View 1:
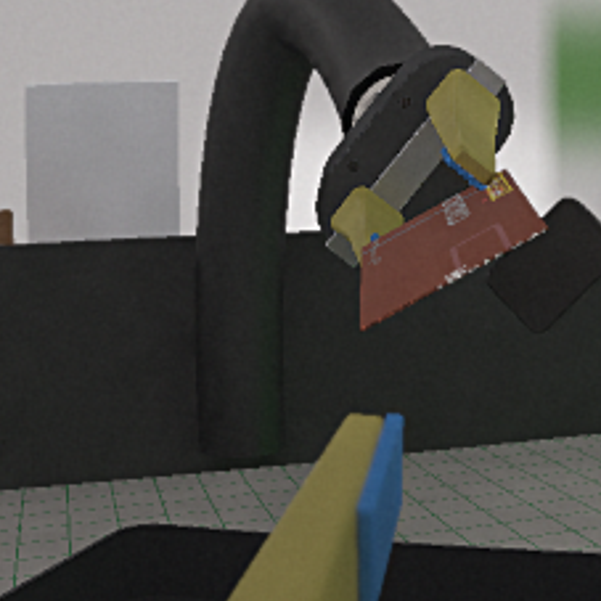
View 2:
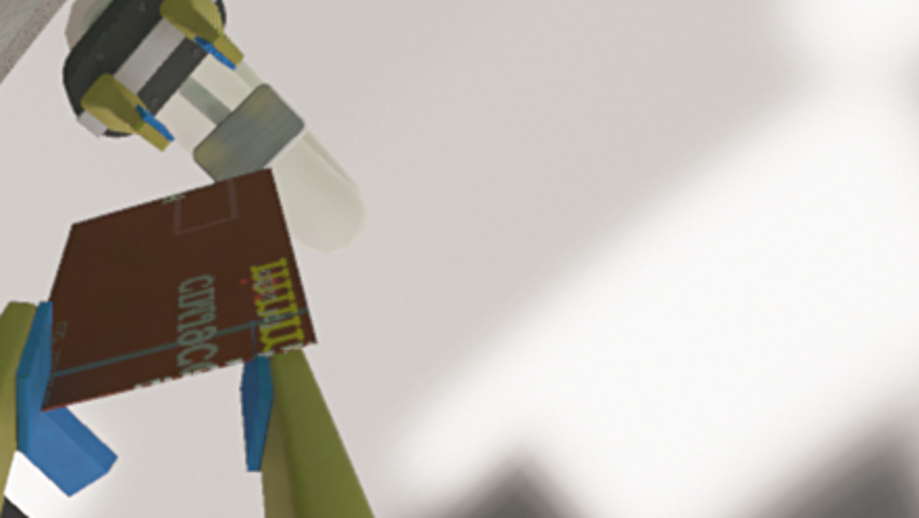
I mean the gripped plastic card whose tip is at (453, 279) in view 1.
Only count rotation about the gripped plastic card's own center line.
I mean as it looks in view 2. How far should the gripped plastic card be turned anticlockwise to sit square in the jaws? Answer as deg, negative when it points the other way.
-22

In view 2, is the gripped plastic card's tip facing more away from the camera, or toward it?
Away

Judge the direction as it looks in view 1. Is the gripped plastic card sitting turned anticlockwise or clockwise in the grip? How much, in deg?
22° clockwise

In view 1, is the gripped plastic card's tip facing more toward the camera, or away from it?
Toward
